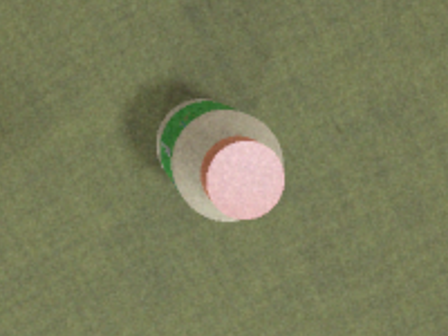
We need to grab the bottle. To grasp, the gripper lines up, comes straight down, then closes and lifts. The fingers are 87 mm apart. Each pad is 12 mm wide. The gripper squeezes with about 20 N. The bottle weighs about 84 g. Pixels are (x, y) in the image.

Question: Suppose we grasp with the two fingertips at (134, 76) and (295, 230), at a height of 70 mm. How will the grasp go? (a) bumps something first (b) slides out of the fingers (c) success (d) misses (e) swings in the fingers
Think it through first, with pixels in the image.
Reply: Way in: clear.
The fingers overlap it by 25 mm from their tips.
Width at the pads: 38 mm
Once gripped, the pads press on it about 30° from head-on.
Weight: about 84 g
Center of mass: (217, 157), 0 mm horizontally from the middle of where it's gripped
The pads can hold that.
Answer: c
